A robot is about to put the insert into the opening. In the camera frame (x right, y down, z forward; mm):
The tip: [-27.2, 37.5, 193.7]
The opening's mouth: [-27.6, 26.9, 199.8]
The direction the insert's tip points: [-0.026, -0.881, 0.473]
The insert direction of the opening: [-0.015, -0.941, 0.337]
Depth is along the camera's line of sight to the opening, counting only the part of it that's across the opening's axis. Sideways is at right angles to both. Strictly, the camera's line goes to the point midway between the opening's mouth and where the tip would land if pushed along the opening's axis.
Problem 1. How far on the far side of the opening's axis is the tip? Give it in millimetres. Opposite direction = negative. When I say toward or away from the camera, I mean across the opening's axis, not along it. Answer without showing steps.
-2.1
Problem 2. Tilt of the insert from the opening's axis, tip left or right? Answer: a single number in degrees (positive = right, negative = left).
+1
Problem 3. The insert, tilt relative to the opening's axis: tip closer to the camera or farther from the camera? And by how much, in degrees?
9° farther
